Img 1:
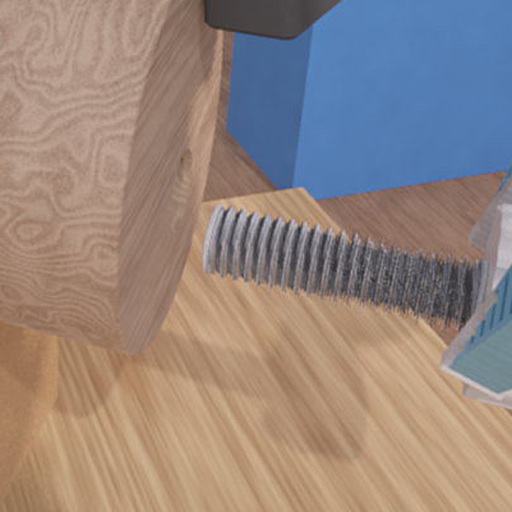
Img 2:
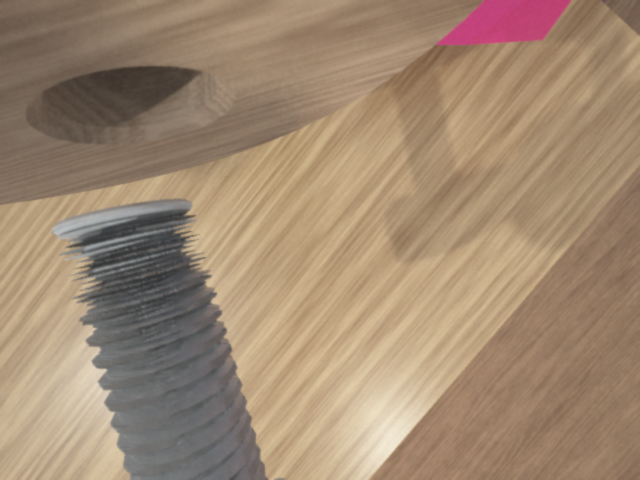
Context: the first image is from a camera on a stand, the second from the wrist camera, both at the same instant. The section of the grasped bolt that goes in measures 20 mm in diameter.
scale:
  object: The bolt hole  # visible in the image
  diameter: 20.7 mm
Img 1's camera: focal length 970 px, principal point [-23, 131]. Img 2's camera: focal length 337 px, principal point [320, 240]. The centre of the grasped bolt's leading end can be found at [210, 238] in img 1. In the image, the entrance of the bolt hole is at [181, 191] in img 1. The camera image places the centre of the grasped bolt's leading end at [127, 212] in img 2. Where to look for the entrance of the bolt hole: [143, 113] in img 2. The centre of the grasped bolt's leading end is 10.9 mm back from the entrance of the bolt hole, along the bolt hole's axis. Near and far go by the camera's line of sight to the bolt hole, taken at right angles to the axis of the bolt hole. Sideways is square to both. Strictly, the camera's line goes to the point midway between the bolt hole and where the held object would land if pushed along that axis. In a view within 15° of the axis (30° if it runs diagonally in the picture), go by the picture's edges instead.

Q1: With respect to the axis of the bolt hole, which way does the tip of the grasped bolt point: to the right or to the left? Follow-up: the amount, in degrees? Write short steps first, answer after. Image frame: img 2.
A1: Tip at [127, 212]
30 mm back along its center line: [178, 392]
If it were straight, that would be at [185, 390]
The difference has a component of 7.1 px to the left
At about 6.96 px/mm, that's 7.1 / 6.96 = 1.0 mm
Its rear end leans asin(1.0 / 30) = 2° that way, so its tip points to the right
=> 2° right
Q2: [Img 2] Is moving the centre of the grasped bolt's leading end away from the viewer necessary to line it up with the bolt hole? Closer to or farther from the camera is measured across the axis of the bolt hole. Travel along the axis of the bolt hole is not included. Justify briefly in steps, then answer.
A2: Img 2: tip at [127, 212], bolt hole at [143, 113]
Img 1: tip at [210, 238], bolt hole at [181, 191]
Let g be the gap along the axis, d the offset away from img 2's camera, and s the offset to the right in img 2
s ≈ -6.0 mm
In img 2 it looks 13.7 mm out along the axis: 0.94 g + 0.35 d + 0.02 s = 13.7
In img 1 it looks 11.1 mm across the axis (down is positive): 0.99 d - 0.15 s = 11.1
Solving: g = 10.9 mm, d = 10.3 mm
=> No
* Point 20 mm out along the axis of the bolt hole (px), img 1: [253, 205]
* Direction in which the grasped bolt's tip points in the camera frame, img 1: [-0.89, -0.18, 0.42]
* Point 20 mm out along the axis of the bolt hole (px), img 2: [189, 256]
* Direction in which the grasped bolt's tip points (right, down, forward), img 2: [-0.23, -0.97, -0.08]
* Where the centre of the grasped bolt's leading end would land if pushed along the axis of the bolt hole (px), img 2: [104, 143]
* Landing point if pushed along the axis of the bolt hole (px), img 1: [170, 230]
